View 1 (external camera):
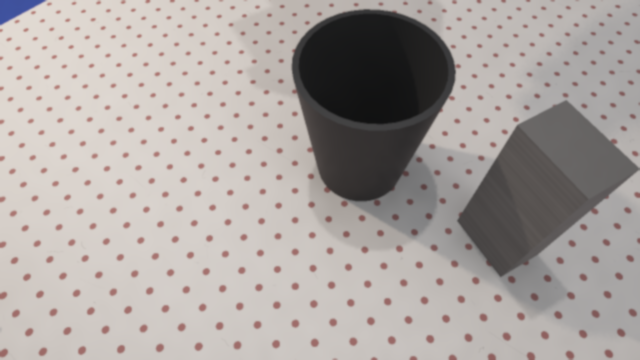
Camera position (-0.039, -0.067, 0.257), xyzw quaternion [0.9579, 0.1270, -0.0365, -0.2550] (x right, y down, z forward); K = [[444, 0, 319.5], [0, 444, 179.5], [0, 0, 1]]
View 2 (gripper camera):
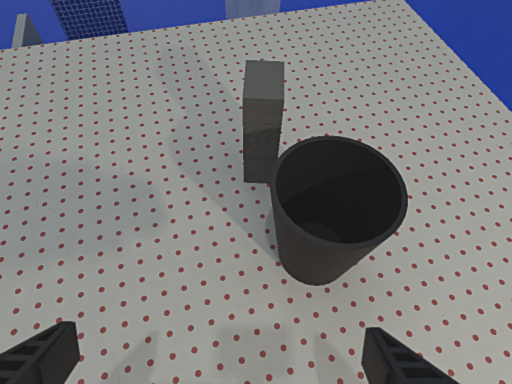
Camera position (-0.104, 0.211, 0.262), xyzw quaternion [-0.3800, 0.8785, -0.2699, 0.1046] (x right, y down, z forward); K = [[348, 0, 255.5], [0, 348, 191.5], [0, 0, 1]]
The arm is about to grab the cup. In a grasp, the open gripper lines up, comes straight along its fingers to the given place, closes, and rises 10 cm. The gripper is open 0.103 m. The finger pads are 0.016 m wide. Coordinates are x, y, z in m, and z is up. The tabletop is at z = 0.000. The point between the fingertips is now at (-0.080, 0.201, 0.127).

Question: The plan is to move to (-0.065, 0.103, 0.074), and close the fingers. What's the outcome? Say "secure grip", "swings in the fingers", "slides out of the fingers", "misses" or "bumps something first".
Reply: secure grip

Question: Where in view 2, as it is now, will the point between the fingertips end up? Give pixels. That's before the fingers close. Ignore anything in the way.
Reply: (332, 222)

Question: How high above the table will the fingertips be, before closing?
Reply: 0.074 m
